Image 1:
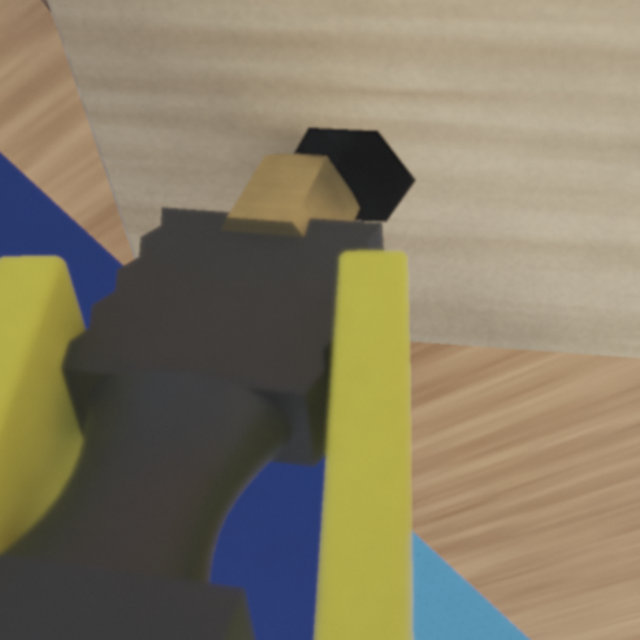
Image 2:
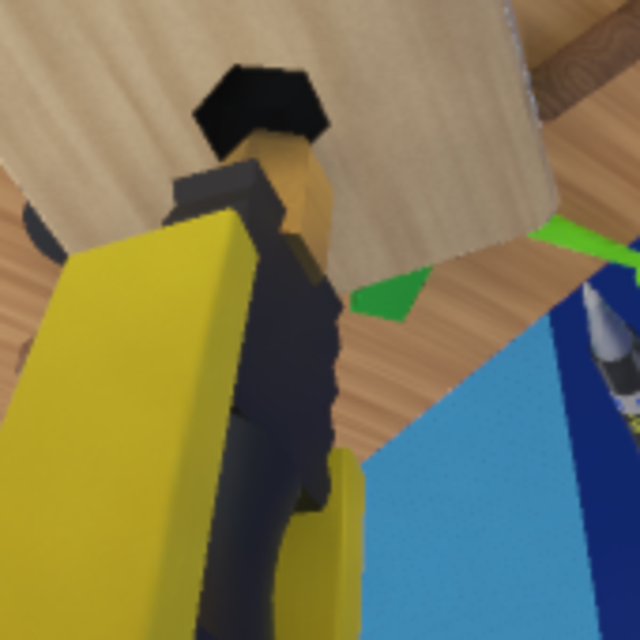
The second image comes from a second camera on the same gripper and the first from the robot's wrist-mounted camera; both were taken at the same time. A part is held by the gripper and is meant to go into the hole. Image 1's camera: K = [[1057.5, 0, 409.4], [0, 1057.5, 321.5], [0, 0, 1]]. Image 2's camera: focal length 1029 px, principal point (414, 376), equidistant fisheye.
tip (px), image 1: (307, 189)
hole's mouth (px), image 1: (348, 176)
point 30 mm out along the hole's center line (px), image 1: (294, 373)
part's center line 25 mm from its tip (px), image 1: (239, 320)
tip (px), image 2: (275, 162)
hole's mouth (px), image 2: (261, 118)
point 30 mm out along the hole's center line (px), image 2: (270, 306)
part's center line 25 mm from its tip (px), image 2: (250, 338)
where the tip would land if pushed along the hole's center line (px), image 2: (275, 147)
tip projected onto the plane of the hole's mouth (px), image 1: (312, 173)
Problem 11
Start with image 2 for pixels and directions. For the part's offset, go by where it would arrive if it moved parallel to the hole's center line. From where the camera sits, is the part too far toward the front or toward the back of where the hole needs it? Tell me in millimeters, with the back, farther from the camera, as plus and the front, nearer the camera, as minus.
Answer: +4.1 mm
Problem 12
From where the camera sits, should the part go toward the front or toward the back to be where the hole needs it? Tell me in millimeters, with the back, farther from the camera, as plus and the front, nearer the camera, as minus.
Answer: -4.1 mm
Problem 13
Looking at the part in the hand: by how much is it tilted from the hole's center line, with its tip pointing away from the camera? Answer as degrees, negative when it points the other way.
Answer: -6
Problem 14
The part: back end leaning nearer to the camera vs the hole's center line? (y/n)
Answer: no
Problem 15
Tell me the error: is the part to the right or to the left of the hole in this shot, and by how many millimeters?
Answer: To the right, 1.4 millimeters
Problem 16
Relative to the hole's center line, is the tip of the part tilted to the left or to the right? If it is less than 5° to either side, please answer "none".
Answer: right
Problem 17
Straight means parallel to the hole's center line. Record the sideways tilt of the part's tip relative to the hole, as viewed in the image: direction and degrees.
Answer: Right, 8°
